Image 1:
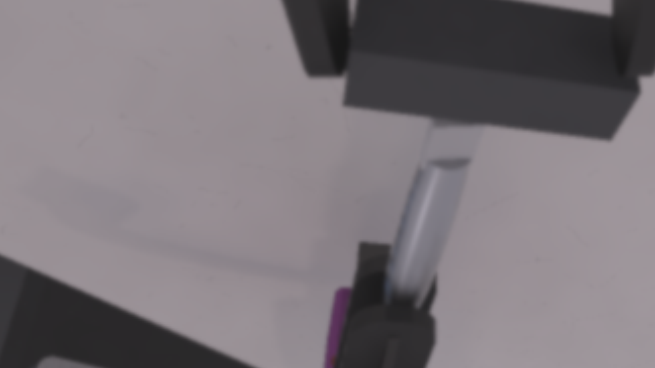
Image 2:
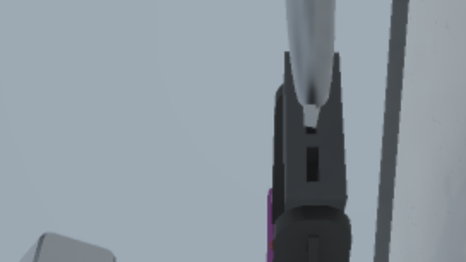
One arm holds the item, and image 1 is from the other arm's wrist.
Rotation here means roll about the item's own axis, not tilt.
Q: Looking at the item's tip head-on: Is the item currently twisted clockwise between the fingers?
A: No

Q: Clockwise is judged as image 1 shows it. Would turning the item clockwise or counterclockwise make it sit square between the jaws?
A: Clockwise
